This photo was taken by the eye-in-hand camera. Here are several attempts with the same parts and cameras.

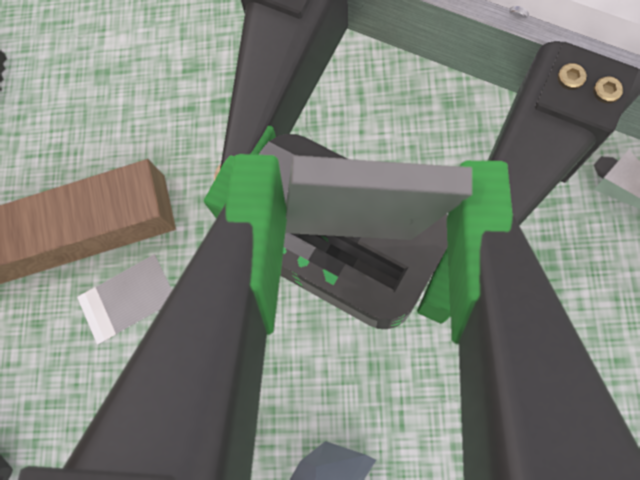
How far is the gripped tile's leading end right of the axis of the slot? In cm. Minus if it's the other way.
0.1
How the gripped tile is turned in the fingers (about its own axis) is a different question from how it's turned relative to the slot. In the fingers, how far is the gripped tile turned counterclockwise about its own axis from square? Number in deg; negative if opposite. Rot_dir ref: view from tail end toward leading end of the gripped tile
0.5

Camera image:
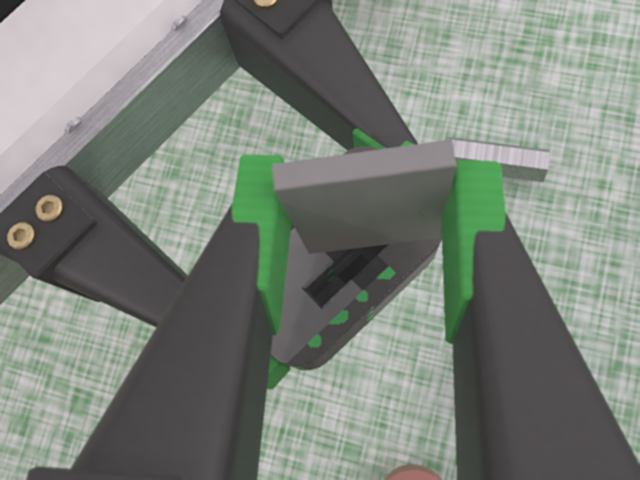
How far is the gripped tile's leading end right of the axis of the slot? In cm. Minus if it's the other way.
0.2
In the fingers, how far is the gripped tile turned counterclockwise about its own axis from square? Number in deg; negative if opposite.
8.8

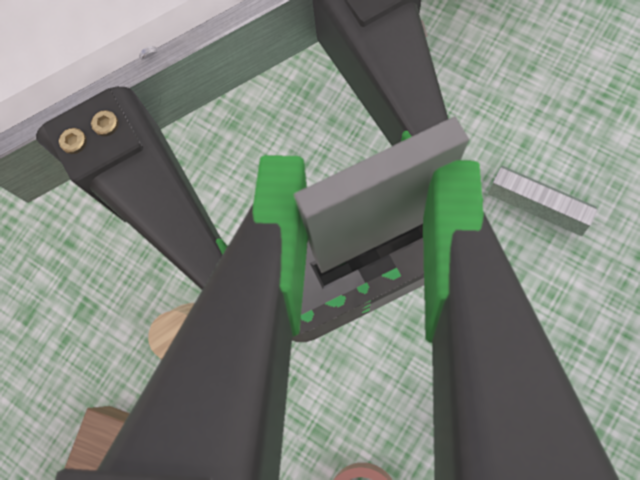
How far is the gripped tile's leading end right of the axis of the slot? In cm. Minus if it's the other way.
0.0
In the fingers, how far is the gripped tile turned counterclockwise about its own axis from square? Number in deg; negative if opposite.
29.1

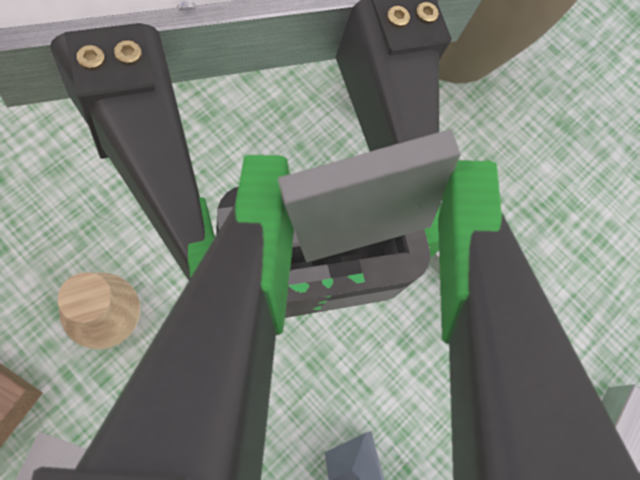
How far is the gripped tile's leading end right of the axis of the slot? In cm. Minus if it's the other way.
0.0
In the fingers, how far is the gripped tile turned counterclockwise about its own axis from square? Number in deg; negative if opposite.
18.5

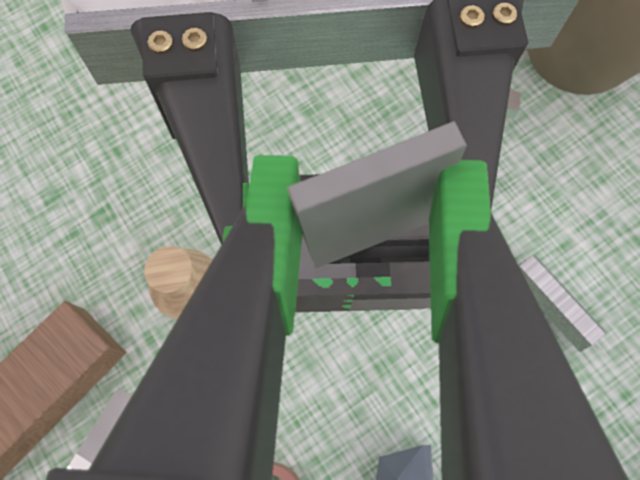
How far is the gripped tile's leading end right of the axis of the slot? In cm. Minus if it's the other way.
-0.3
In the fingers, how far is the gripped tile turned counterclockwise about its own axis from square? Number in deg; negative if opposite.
24.8

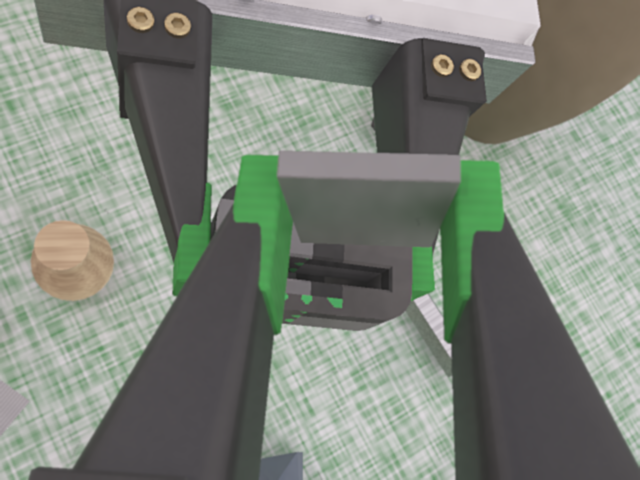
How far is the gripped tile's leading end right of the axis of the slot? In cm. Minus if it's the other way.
0.0
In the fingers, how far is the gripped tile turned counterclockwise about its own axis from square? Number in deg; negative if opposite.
0.0

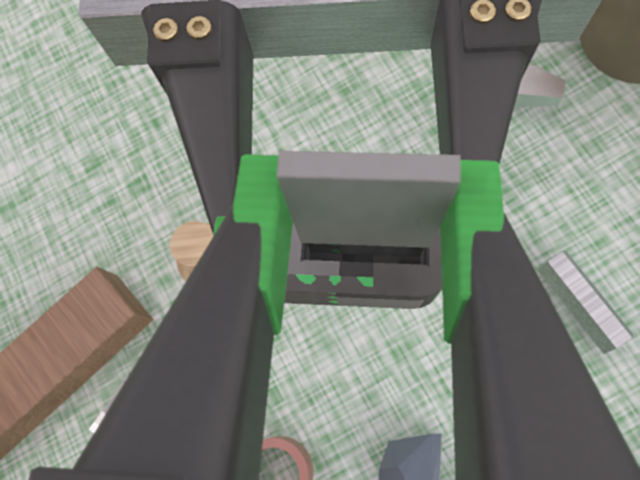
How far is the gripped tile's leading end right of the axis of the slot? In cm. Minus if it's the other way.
0.0
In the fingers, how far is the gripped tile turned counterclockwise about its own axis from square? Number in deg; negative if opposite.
0.0

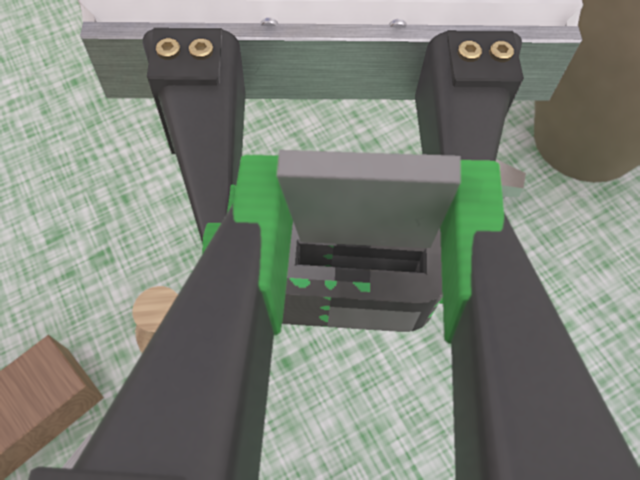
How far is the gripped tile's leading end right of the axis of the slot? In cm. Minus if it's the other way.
0.0
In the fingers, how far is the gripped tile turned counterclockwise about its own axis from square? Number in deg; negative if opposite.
-0.6
